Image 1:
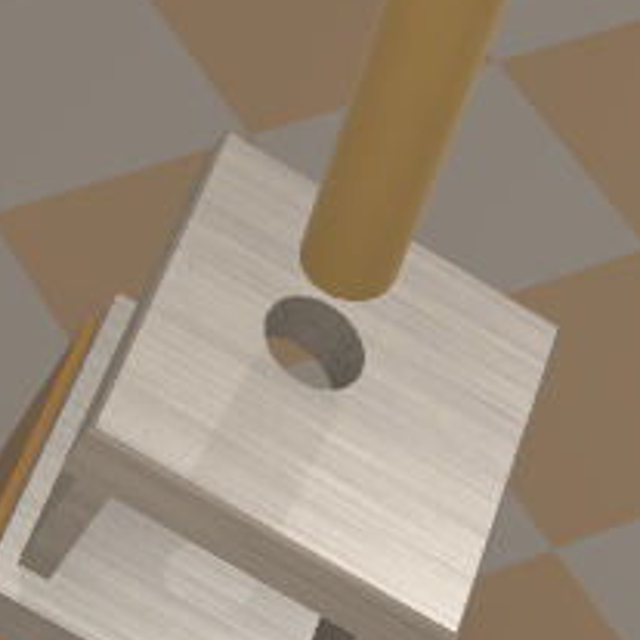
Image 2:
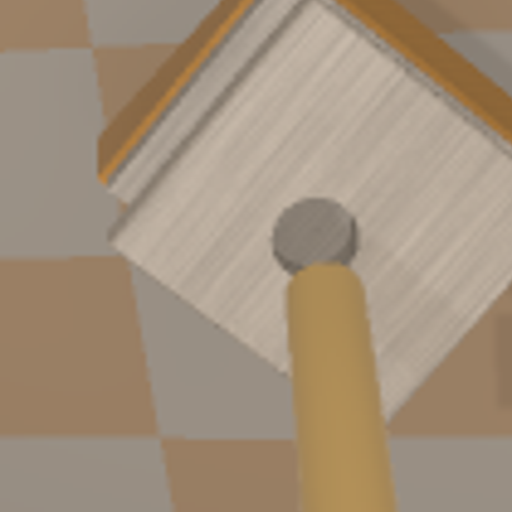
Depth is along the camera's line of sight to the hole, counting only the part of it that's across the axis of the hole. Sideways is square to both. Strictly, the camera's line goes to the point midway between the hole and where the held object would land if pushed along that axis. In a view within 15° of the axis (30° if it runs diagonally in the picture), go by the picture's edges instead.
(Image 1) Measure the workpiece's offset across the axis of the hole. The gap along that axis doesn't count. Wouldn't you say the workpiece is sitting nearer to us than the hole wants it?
Yes

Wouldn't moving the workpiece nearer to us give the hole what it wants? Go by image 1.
No

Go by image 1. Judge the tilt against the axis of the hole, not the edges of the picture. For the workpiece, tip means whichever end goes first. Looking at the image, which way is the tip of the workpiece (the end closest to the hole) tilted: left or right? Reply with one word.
right

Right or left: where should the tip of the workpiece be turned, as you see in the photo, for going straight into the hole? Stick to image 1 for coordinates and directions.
left

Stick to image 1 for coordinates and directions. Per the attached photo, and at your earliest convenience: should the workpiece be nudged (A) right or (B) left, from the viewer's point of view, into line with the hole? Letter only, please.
A

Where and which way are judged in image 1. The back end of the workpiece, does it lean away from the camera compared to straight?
No

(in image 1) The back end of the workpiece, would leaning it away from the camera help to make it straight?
Yes
